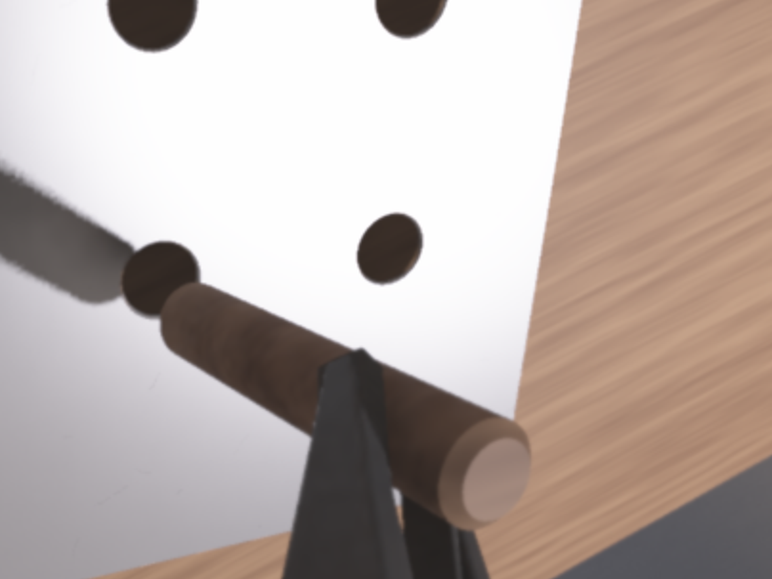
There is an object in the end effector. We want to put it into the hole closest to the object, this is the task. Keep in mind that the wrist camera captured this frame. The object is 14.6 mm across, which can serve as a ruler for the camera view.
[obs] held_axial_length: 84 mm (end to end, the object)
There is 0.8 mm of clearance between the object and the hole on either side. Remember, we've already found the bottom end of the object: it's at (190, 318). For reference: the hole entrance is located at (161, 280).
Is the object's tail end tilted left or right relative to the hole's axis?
Right
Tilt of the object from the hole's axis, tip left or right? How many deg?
Left, 7 deg
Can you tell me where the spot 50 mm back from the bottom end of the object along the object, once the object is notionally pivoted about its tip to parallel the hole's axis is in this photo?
(302, 450)
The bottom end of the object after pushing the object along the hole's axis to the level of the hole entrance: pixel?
(159, 282)
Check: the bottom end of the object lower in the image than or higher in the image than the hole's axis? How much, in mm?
Lower, 0.3 mm
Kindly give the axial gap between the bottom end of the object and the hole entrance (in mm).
18.8 mm
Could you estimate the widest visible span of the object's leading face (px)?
57 px
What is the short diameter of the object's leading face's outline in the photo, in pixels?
49 px
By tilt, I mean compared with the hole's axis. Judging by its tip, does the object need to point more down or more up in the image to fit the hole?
up
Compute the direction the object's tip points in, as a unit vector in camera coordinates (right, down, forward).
[-0.50, -0.30, 0.82]
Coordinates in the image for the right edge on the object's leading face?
(215, 313)
